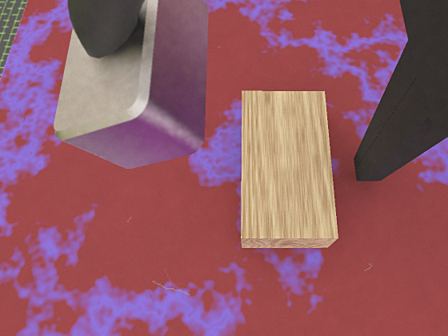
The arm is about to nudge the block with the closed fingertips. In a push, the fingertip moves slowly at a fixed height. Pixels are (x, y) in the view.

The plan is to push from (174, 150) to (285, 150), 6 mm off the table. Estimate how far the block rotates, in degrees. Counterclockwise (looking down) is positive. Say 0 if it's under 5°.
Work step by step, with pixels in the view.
In the view, it goes mostly right.
The center of mass is at (284, 168). Projected to the push's height, it's at (283, 172).
The push's line passes above the center of mass.
Pushing right, above the center of mass, turns it clockwise.
Answer: -18
